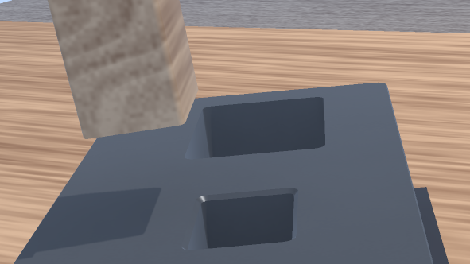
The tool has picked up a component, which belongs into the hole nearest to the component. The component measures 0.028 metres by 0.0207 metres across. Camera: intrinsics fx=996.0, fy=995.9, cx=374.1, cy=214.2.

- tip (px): (144, 112)
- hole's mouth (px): (243, 216)
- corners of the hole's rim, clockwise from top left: (200, 197), (294, 188), (291, 239), (185, 248)
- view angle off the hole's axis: 68 deg
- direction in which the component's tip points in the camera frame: [0.14, 0.91, 0.38]
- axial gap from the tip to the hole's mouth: 0.021 m
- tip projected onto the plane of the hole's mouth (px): (159, 205)
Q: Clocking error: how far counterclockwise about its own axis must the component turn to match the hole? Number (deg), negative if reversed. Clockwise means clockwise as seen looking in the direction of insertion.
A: 0
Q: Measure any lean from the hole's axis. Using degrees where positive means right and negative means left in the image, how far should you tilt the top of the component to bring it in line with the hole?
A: 4°
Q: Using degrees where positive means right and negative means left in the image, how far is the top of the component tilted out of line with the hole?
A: -4°
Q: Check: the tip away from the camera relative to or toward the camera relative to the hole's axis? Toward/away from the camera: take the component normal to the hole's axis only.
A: away
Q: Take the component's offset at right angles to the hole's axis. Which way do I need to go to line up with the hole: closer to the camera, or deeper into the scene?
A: Closer to the camera.
